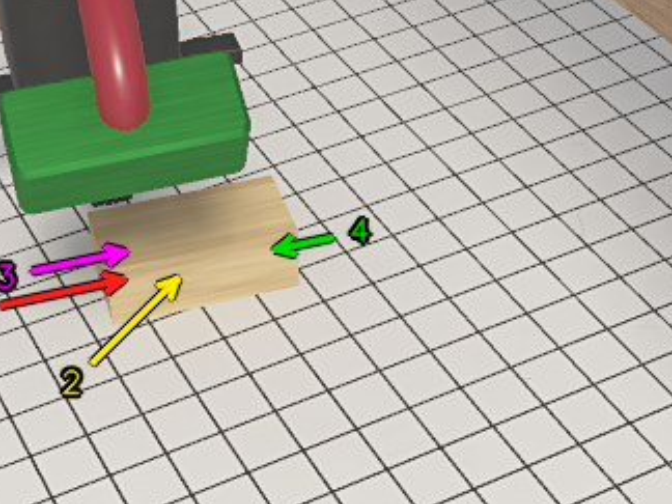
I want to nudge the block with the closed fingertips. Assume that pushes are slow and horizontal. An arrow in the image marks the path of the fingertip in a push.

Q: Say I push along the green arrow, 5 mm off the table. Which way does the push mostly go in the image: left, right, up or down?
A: left

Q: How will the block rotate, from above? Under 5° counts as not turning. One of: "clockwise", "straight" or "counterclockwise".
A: straight
